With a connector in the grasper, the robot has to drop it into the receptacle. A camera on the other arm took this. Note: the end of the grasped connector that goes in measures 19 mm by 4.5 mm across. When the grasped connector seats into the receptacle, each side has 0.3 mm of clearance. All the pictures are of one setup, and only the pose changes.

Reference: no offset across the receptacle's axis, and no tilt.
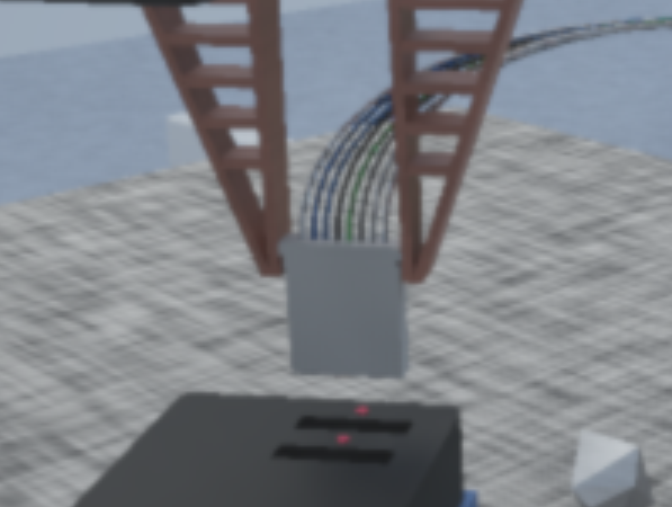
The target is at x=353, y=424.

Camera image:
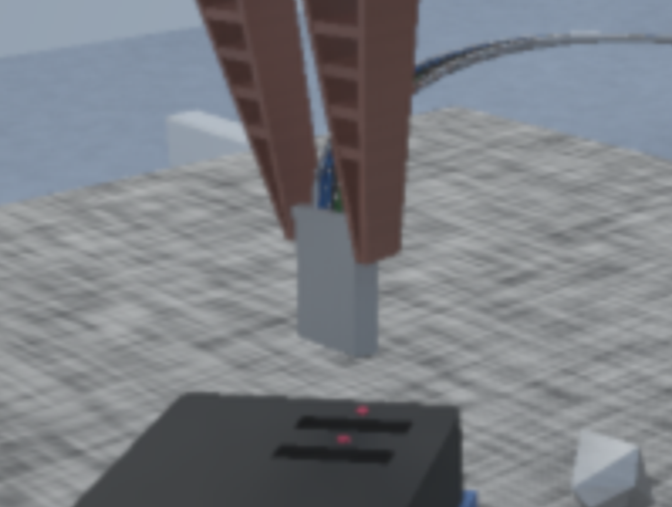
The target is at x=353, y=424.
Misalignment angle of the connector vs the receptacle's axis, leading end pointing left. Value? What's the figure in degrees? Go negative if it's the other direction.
+3
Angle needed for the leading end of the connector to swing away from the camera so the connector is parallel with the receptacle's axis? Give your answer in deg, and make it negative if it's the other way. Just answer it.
+8
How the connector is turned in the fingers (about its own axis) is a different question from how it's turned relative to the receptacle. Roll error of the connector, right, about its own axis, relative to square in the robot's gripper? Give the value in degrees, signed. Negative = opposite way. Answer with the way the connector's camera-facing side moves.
+1
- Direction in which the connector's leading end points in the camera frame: [-0.02, 0.99, 0.16]

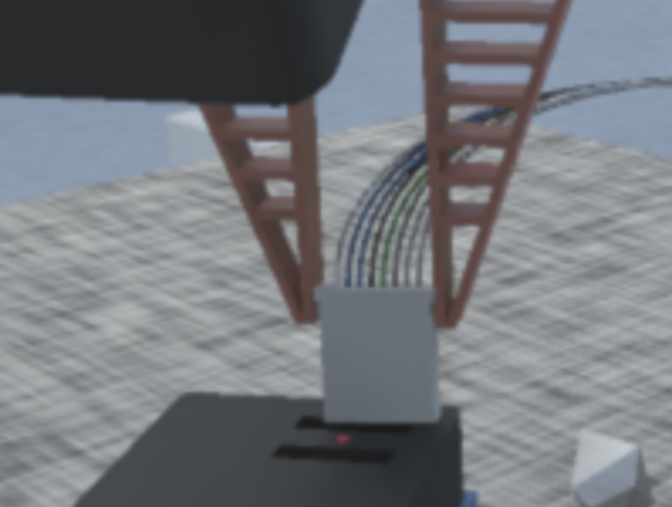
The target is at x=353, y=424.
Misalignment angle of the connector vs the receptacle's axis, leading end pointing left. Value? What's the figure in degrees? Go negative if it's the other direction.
+1
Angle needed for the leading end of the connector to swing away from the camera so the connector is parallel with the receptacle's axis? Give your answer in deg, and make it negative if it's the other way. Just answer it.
+6
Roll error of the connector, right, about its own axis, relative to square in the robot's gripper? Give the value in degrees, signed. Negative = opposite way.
+1
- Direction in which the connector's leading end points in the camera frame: [0.01, 0.98, 0.21]
